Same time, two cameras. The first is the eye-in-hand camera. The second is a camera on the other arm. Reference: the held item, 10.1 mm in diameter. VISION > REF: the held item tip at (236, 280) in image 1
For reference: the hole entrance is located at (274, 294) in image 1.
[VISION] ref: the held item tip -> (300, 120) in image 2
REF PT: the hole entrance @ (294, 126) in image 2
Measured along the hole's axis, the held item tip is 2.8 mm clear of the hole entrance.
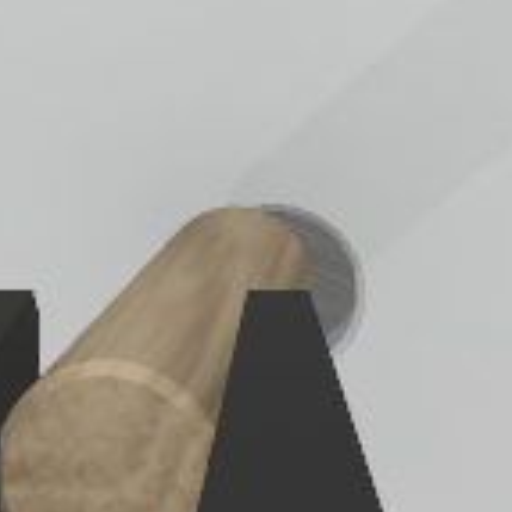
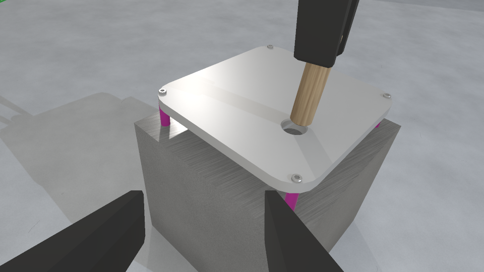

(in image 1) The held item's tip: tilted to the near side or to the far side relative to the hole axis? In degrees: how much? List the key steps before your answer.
Tip at (236, 280)
30 mm back along its center line: (153, 407)
If it were straight, that would be at (180, 441)
The difference has a component of 24.0 px to the near side
At about 19.66 px/mm, that's 24.0 / 19.66 = 1.2 mm
Its back end leans asin(1.2 / 30) = 2° that way, so its tip points to the far side
Answer: far side, 2°
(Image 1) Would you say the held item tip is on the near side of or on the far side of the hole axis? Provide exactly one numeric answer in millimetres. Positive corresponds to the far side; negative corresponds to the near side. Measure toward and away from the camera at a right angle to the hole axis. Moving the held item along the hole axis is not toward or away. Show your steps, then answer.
Image 1: tip at (236, 280), hole at (274, 294)
Image 2: tip at (300, 120), hole at (294, 126)
Let g be the gap along the axis, d the offset away from image 1's camera, and s the offset to the right in image 1
s ≈ -2.7 mm
In image 1 it looks -0.2 mm out along the axis: 0.28 g + 0.96 d + 0.04 s = -0.2
In image 2 it looks 3.4 mm out along the axis: 0.81 g + 0.3 d - 0.5 s = 3.4
Solving: g = 2.9 mm, d = -0.9 mm
Answer: -0.9
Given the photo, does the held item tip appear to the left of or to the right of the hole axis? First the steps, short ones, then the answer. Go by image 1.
Tip at (236, 280), hole at (274, 294)
Gap along the axis ≈ 2.8 mm
Pushed straight in, it lands at (240, 269)
Its miss has a component of 39.5 px left
Scale that way ≈ 14.78 px/mm
Offset = 39.5 / 14.78 = 2.7 mm
Answer: left
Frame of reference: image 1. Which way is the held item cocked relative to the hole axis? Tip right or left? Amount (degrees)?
right, 3°
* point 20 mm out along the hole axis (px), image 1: (248, 390)
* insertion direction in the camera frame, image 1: [0.02, -0.09, 1.00]
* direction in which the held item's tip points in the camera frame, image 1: [0.07, -0.04, 1.00]
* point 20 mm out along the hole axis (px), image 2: (303, 88)
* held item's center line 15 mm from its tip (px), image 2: (309, 91)
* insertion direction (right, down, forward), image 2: [-0.08, 0.77, 0.63]
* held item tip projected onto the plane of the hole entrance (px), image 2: (299, 125)
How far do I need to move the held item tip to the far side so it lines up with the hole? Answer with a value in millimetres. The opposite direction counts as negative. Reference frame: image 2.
-1.8
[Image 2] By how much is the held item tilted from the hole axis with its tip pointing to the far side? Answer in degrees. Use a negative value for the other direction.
-2
